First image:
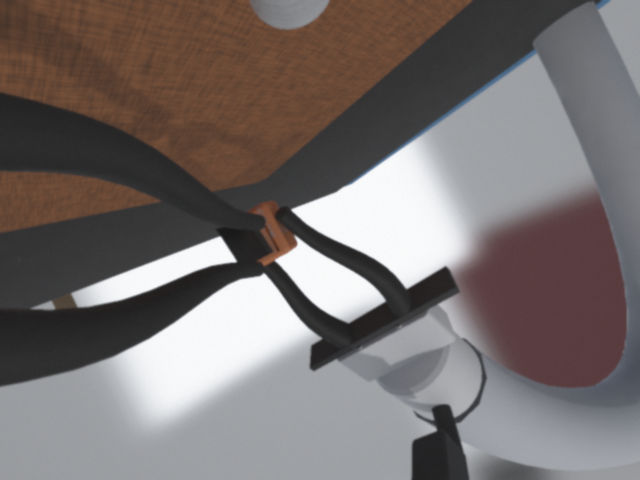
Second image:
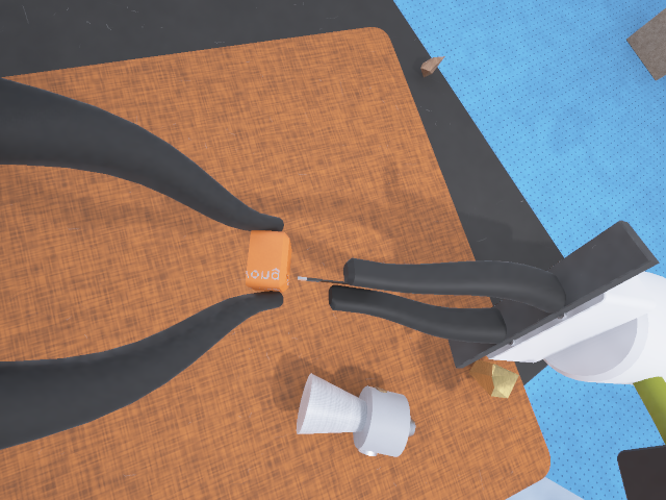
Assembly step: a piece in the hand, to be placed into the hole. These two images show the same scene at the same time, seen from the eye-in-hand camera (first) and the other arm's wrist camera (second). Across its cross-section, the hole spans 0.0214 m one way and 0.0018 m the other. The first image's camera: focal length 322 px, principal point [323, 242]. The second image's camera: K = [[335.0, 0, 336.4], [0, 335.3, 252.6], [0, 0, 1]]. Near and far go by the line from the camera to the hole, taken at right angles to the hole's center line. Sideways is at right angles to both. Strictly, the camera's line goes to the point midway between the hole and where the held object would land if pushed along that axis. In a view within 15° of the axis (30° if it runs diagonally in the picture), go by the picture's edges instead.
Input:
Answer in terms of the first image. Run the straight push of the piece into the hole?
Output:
No. Twist the piece 4.5° clockwise, as seen from its rear end. Then slide it straight in.
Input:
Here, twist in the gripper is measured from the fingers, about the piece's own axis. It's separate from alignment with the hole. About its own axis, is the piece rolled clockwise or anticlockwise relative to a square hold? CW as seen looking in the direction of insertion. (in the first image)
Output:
anticlockwise
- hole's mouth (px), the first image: [269, 234]
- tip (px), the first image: [265, 234]
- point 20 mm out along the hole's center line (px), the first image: [252, 241]
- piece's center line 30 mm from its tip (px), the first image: [238, 245]
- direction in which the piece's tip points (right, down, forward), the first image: [0.25, -0.18, 0.95]
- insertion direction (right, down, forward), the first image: [0.26, -0.21, 0.94]
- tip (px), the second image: [297, 278]
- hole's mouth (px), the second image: [287, 276]
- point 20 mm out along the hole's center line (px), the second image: [331, 279]
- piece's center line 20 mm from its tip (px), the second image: [341, 282]
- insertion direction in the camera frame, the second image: [-0.99, -0.08, -0.08]
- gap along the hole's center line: 4.6 mm
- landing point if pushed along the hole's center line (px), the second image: [287, 277]
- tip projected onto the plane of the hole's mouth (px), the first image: [269, 233]
